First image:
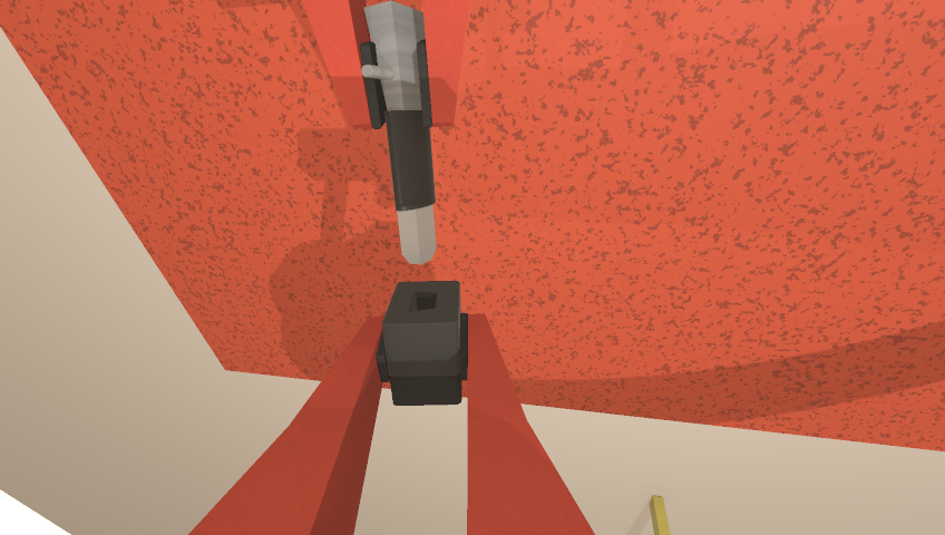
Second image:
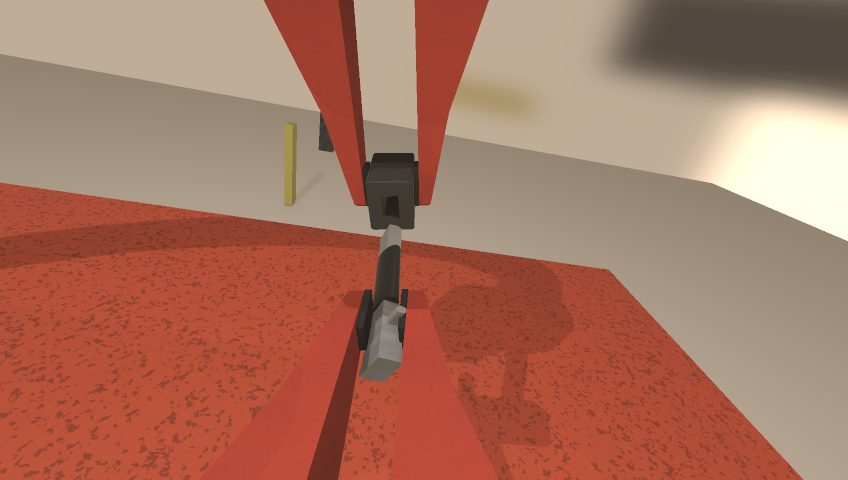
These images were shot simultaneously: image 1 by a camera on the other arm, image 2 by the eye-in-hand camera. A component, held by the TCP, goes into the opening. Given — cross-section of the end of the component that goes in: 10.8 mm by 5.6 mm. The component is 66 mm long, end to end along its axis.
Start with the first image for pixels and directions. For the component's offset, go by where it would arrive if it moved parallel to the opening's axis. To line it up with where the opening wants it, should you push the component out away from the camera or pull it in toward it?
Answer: Pull in
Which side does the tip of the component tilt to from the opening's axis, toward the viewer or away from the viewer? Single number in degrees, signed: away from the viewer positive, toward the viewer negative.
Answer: -5
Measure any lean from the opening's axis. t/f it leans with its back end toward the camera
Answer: false
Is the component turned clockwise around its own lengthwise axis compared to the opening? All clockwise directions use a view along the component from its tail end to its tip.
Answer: yes
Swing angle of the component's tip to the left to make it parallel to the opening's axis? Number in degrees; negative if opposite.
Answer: 1
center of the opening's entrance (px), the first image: (424, 300)
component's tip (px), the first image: (421, 261)
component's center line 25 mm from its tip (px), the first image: (413, 177)
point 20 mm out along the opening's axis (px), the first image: (419, 238)
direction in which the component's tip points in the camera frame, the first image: [0.05, 0.94, 0.33]
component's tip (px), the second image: (390, 229)
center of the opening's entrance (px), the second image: (390, 207)
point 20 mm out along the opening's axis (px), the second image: (386, 233)
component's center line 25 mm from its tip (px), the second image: (387, 272)
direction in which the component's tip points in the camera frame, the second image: [-0.02, -0.70, 0.72]
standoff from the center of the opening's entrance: 11 mm
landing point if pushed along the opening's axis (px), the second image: (392, 215)
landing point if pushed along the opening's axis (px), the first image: (424, 292)
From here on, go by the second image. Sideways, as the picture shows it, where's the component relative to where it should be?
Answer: Too far right
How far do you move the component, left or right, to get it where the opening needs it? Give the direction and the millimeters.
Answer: 1 mm left
